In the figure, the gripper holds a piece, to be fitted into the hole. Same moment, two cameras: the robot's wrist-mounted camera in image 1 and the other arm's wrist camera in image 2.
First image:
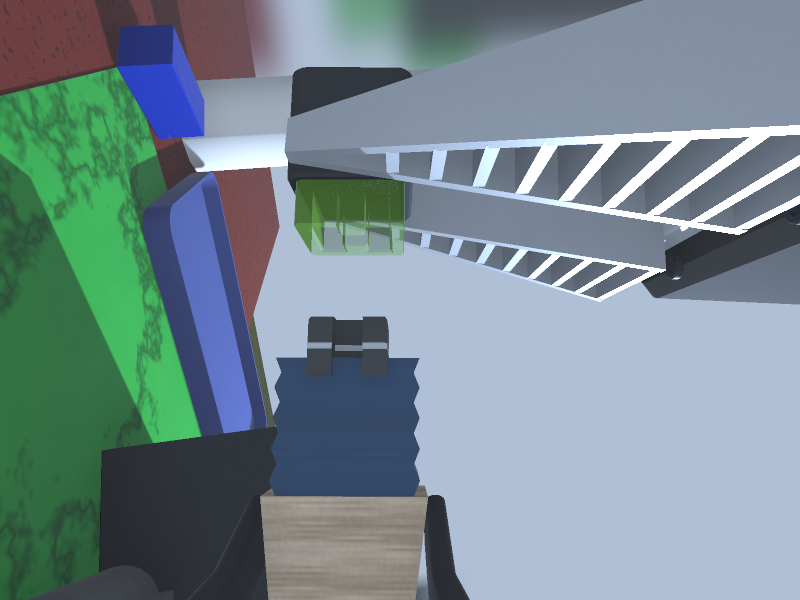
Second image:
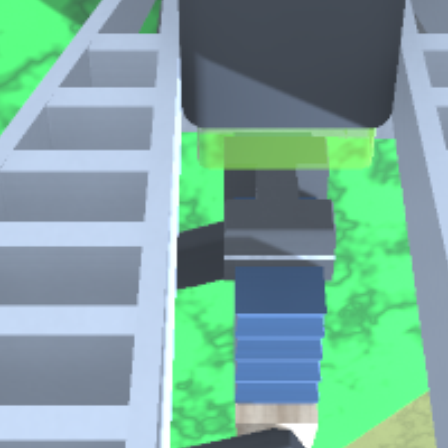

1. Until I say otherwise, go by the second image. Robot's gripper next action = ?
It's lined up and straight, so guide it straight in.
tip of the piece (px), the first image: (351, 322)
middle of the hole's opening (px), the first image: (353, 240)
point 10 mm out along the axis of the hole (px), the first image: (352, 293)
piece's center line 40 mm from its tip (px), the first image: (345, 564)
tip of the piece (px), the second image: (277, 180)
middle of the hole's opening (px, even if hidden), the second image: (281, 95)
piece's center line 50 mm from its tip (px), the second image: (269, 398)
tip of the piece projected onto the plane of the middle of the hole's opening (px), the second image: (281, 95)
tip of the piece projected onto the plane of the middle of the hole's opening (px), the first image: (353, 241)
